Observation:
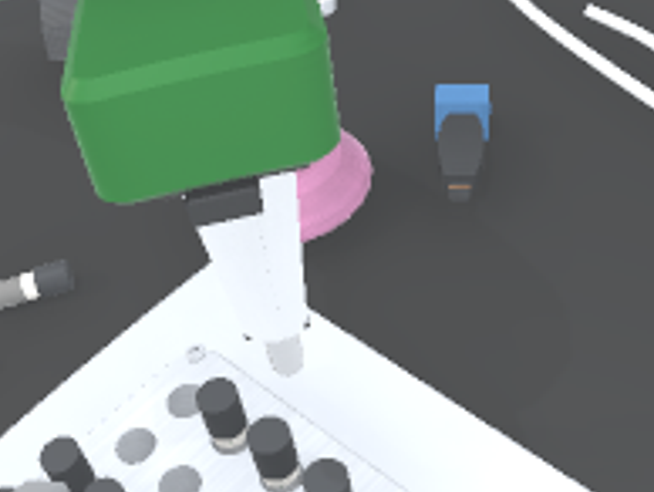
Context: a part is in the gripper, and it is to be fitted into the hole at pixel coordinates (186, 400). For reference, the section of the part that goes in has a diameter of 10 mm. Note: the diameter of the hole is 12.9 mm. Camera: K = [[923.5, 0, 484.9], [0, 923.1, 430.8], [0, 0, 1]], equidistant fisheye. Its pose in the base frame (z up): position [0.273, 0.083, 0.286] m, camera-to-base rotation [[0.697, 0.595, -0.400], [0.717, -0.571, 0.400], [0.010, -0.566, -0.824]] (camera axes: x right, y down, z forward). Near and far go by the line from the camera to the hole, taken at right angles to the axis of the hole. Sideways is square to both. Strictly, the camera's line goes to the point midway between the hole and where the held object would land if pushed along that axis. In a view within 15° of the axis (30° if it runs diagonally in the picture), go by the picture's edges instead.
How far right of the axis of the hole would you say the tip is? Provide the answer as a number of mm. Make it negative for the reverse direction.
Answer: 32.1
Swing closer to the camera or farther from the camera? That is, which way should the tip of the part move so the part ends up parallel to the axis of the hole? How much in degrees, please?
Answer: Can't tell exactly from this view: probably between 10.0° closer and 20.0° farther. A closer look or another angle would help.
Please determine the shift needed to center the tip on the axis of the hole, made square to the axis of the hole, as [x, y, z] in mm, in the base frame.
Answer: [-17.8, -27.6, 0.0]
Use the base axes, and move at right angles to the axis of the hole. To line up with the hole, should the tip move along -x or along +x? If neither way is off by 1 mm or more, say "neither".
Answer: -x
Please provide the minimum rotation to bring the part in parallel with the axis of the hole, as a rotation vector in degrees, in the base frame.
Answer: [0, -2, 0]
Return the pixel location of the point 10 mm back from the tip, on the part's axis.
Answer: (282, 341)
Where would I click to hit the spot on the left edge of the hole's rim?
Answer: (166, 407)
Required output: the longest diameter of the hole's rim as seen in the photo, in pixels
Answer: 42 px
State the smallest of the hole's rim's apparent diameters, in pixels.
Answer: 33 px
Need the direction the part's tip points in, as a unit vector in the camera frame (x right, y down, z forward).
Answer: [-0.03, 0.54, 0.84]
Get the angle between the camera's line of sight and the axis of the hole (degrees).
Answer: 40.0°
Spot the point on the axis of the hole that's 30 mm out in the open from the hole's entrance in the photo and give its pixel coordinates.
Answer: (160, 336)
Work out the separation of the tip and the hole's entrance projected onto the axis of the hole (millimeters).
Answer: 9.6 mm
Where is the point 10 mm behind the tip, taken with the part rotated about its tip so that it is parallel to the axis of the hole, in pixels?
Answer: (282, 341)
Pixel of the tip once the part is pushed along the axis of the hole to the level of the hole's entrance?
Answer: (292, 383)
